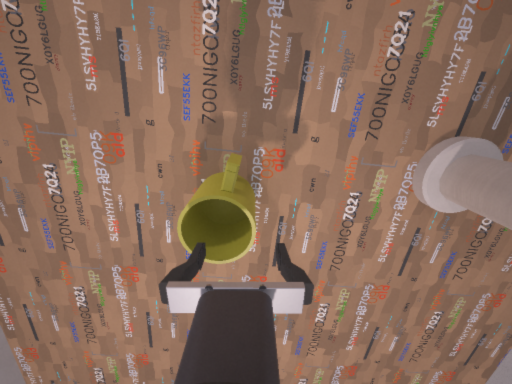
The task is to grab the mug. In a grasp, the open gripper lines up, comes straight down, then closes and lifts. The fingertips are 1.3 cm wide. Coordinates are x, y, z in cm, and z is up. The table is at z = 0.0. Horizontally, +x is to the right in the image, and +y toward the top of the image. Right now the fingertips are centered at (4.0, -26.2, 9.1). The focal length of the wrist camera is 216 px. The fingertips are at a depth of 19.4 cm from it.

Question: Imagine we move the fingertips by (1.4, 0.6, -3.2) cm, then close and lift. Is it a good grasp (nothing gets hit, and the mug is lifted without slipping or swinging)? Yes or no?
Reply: Yes

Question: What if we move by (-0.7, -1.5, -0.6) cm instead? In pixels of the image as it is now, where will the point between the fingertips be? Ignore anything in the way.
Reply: (233, 258)

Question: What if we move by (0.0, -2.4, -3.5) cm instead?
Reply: (243, 248)

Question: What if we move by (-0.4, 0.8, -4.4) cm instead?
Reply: (239, 217)

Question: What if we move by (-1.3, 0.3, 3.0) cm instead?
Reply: (221, 269)

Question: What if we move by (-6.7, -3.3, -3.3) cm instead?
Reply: (182, 256)

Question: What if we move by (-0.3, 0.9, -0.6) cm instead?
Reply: (238, 236)

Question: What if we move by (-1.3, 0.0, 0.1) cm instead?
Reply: (226, 249)

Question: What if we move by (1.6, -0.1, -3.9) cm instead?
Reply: (258, 227)
